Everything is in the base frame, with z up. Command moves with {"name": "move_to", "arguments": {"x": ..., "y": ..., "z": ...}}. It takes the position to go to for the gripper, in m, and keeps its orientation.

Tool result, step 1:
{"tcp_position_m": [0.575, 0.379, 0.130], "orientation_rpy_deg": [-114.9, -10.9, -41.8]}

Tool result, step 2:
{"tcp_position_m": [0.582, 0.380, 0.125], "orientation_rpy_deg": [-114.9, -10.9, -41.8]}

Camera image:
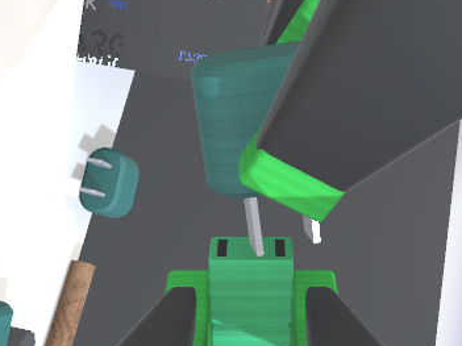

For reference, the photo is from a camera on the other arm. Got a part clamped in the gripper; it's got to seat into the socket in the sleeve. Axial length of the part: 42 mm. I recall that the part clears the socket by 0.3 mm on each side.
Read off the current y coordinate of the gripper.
0.380

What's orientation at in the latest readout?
[-114.9, -10.9, -41.8]
